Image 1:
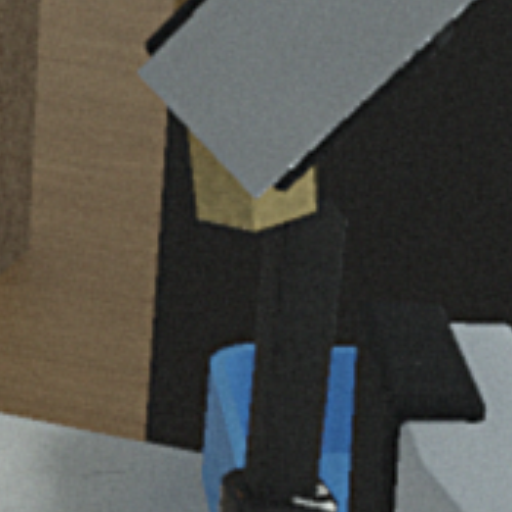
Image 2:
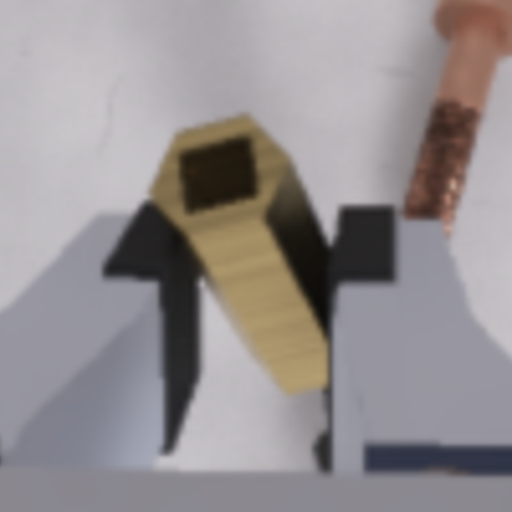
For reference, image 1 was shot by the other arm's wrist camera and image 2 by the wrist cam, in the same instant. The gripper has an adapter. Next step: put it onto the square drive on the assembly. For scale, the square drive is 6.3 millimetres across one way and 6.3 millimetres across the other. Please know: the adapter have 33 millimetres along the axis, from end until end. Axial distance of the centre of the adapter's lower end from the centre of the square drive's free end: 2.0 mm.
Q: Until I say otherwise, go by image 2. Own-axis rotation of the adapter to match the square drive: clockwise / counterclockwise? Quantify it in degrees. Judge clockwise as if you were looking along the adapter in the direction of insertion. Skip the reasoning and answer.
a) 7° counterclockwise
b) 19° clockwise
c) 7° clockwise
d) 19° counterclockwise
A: d
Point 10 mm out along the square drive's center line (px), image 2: (358, 351)
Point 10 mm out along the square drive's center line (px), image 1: (316, 109)
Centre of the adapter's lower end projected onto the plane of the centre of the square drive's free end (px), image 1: (257, 220)
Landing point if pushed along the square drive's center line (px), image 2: (310, 348)
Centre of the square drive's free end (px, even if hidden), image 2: (360, 382)

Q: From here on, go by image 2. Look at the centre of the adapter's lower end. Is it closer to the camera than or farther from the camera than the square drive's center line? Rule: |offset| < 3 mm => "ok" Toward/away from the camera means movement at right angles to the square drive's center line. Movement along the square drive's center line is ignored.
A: Farther
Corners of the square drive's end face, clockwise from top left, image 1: (266, 199), (327, 198), (347, 219), (285, 221)

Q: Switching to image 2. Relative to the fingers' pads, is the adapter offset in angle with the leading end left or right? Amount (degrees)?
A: 11° right
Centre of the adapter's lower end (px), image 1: (258, 200)

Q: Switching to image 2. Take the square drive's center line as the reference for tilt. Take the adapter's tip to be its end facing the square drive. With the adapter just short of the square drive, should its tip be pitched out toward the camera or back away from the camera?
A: Back away from the camera

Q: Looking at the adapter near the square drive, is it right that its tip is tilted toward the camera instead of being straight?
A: Yes
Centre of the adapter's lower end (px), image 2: (309, 342)

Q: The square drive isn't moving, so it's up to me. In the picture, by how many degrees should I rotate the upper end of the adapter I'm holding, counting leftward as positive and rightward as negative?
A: -10°

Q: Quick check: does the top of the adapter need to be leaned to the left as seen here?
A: No.
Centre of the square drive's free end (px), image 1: (306, 209)

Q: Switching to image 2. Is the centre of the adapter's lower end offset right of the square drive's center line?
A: No
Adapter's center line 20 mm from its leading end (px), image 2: (258, 249)
